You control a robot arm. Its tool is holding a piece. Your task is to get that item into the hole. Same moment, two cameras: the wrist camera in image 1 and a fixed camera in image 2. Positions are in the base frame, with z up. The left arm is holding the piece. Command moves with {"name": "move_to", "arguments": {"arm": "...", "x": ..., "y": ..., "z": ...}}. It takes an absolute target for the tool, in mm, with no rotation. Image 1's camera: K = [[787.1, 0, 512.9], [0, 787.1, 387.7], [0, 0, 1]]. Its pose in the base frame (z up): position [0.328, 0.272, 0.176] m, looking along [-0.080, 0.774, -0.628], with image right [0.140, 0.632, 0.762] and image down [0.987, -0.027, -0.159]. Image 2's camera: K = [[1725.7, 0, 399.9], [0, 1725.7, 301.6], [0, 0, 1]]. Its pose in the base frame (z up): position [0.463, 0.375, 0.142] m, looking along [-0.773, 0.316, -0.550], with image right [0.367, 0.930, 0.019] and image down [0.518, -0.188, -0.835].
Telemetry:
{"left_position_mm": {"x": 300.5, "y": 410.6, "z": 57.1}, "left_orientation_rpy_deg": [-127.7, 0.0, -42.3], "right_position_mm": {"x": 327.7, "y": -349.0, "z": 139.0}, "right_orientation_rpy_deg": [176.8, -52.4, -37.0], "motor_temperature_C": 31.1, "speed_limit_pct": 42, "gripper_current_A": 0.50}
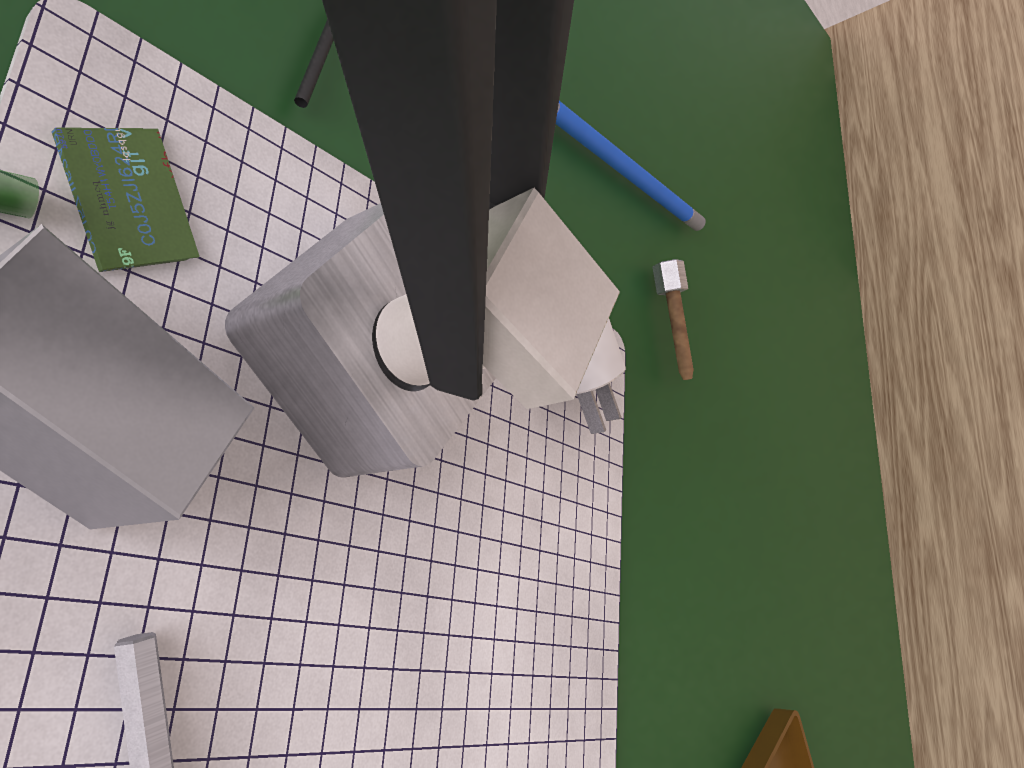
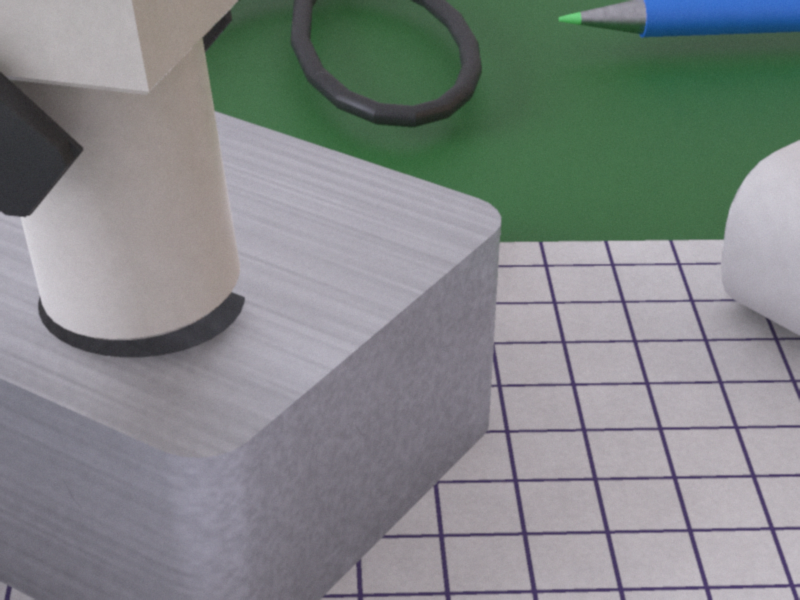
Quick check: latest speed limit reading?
42%

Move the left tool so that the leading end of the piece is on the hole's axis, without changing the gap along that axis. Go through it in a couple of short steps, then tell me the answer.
Now at {"x": 300.5, "y": 410.6, "z": 57.1}
Move by {"x": 0.8, "y": -0.3, "z": 0.0}
x: 300.5 + 0.8 = 301.3
y: 410.6 - 0.3 = 410.3
z: 57.1 + 0.0 = 57.1
Answer: {"name": "move_to", "arguments": {"arm": "left", "x": 301.3, "y": 410.3, "z": 57.1}}
